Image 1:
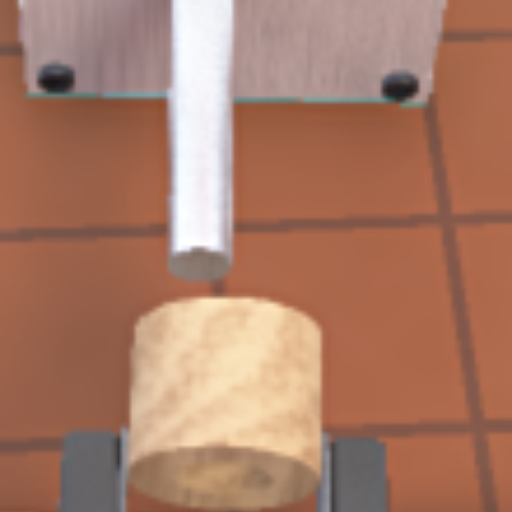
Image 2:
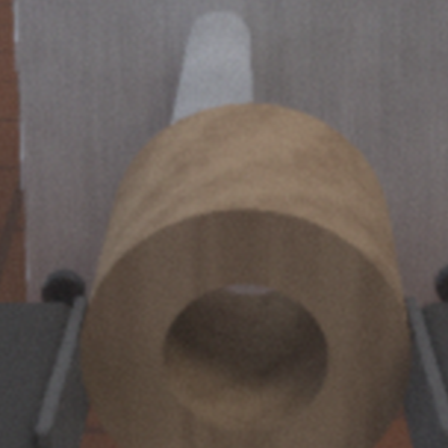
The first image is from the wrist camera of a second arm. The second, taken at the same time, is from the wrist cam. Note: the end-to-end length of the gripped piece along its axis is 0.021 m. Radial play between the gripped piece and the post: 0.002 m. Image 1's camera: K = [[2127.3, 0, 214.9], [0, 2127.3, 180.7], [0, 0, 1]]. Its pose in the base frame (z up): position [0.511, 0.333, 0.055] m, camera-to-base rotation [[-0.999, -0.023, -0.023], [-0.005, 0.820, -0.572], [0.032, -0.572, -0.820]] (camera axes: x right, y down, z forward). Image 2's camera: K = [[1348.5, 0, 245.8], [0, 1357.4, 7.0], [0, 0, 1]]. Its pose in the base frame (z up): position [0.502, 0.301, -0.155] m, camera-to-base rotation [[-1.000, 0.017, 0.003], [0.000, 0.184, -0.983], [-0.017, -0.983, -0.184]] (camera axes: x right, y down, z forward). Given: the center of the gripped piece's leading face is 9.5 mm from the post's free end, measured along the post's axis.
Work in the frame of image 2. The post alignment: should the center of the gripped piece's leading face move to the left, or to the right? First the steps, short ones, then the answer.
Leading end at [250, 231], post at [207, 172]
Gap along the axis ≈ 9.5 mm
Pushed straight on, it lands at [249, 198]
Its miss has a component of 43.3 px to the right
Scale that way ≈ 10.06 px/mm
Offset = 43.3 / 10.06 = 4.3 mm
So: Left

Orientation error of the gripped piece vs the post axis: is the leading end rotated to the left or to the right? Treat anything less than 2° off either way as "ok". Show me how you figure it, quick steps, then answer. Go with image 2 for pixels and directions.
Leading end at [250, 231]
20 mm back along its center line: [245, 352]
If it were straight, that would be at [250, 320]
The difference has a component of 3.9 px to the left
At about 12.77 px/mm, that's 3.9 / 12.77 = 0.3 mm
Its tail end leans asin(0.3 / 20) = 1° that way, so its leading end points to the right
So: ok

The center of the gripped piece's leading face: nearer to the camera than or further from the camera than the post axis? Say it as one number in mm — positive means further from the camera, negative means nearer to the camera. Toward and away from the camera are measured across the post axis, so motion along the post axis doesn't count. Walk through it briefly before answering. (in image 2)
Image 2: leading end at [250, 231], post at [207, 172]
Image 1: leading end at [228, 334], post at [199, 264]
Let g be the gap along the axis, d the offset away from image 2's camera, and s the offset to the right in image 2
s ≈ 4.3 mm
In image 2 it looks 5.0 mm out along the axis: 0.3 g + 0.95 d - 0.05 s = 5.0
In image 1 it looks 9.5 mm out along the axis: 0.84 g + 0.54 d + 0.04 s = 9.5
Solving: g = 9.5 mm, d = 2.5 mm
So: 2.5

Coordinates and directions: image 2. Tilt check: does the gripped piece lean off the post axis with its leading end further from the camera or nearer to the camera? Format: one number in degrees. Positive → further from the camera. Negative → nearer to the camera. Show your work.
Leading end at [250, 231]
20 mm back along its center line: [245, 352]
If it were straight, that would be at [250, 320]
The difference has a component of 32.7 px further from the camera
At about 12.06 px/mm, that's 32.7 / 12.06 = 2.7 mm
Its tail end leans asin(2.7 / 20) = 8° that way, so its leading end points nearer to the camera
So: -8
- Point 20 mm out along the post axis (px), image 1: [197, 390]
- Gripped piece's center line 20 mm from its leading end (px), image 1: [223, 472]
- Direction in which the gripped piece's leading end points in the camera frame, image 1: [0.03, -0.89, 0.46]
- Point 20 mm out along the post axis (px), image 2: [200, 244]
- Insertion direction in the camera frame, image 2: [0.00, -0.18, 0.98]
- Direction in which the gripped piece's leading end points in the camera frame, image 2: [0.02, -0.31, 0.95]
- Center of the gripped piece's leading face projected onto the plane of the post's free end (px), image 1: [228, 276]
